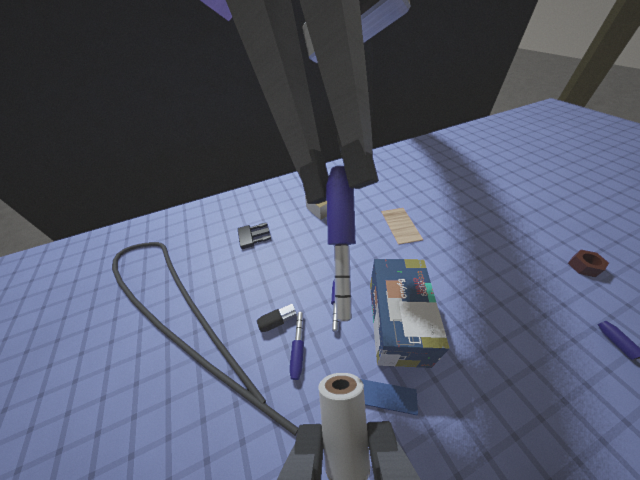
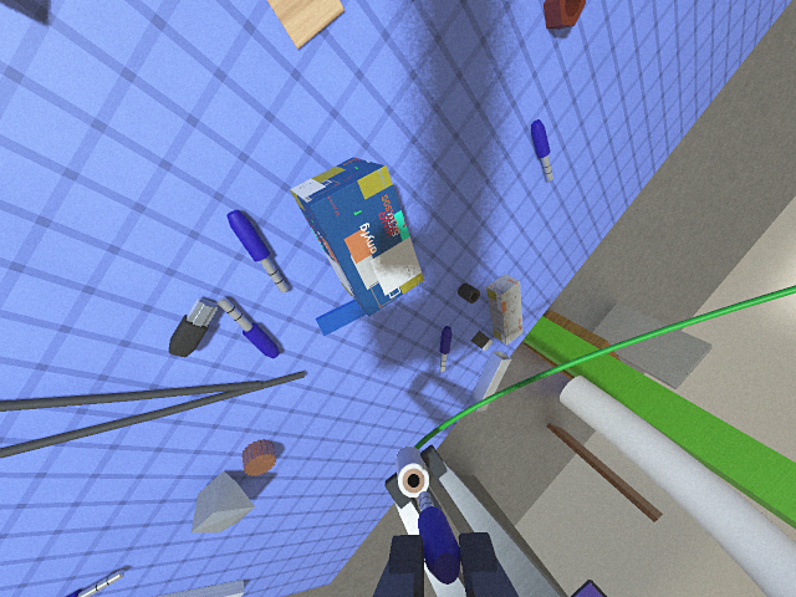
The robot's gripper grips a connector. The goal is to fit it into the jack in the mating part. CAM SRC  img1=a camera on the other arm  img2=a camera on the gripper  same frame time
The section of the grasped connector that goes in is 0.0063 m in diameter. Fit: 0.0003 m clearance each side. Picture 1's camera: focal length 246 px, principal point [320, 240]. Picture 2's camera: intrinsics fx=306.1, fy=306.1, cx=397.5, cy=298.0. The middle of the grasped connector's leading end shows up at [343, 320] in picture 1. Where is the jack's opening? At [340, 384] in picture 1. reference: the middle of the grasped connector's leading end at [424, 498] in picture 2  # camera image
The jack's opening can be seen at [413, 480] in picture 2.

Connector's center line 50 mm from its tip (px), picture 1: [340, 195]
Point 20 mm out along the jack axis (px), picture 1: [336, 333]
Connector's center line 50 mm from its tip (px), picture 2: [440, 548]
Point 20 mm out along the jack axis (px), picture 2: [417, 497]
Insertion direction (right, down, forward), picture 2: [-0.04, 0.17, 0.98]
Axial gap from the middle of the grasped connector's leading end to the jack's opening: 25.1 mm
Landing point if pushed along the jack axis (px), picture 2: [418, 477]
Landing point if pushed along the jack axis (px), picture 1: [349, 384]

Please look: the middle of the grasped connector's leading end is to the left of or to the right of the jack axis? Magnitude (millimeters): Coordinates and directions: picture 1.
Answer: Right, 3.3 mm

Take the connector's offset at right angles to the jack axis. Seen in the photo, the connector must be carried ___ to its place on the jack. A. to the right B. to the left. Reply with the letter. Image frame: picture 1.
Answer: B

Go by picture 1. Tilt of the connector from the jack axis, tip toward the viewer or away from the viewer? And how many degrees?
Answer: Toward, 7 degrees

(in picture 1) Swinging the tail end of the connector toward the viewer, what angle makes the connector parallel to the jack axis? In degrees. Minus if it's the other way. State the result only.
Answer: 7

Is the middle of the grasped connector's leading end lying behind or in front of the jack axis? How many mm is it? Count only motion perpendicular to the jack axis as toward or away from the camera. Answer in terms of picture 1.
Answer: In front, 0.2 mm

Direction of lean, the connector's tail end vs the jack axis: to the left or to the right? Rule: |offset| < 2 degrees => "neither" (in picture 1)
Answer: Right

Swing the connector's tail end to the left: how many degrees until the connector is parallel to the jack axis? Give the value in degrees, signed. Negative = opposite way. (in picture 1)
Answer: 3

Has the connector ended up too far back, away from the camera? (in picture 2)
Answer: No

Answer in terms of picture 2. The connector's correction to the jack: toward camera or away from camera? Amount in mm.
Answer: Away from camera, 1.0 mm.
